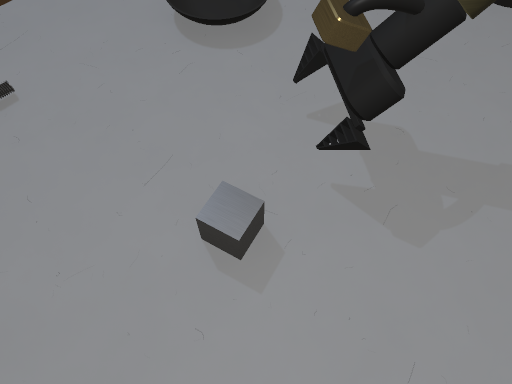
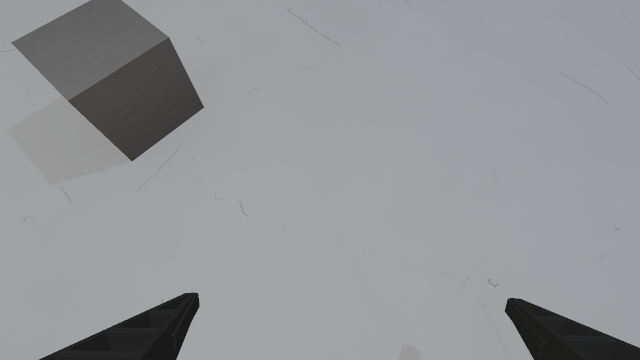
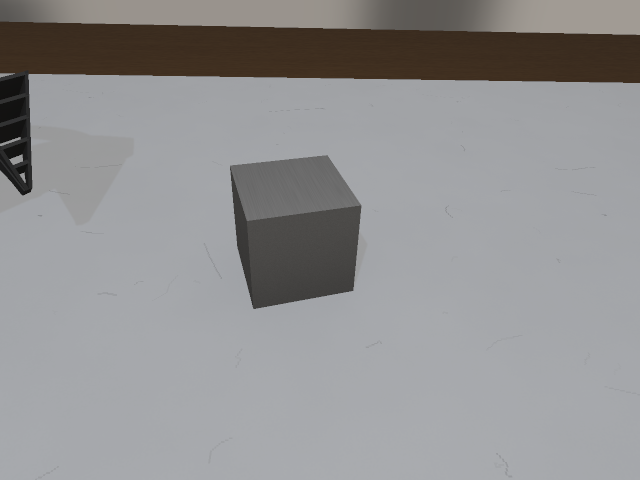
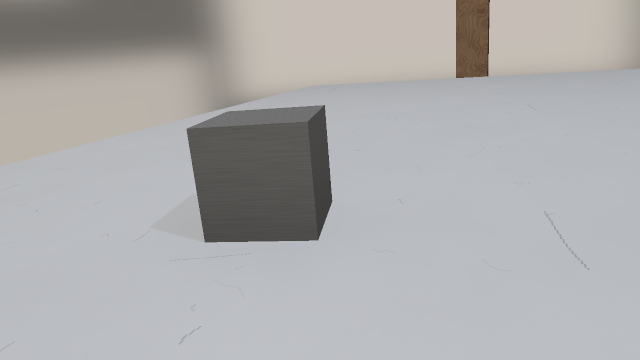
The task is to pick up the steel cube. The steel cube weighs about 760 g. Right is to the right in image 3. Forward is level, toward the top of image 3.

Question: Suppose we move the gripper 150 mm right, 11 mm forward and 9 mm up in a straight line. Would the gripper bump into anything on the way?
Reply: Yes.
